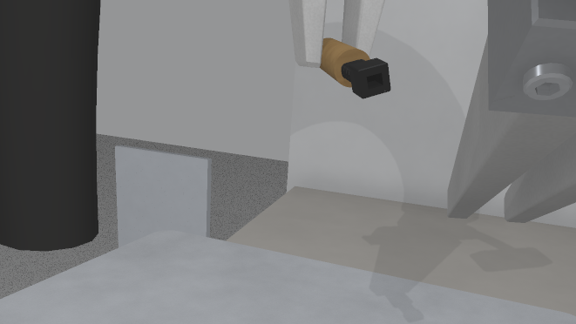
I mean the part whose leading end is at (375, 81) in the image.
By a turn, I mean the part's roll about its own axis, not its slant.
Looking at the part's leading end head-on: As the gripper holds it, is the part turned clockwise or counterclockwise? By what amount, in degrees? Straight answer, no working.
counterclockwise, 20°
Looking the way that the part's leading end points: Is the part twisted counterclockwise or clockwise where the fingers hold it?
clockwise
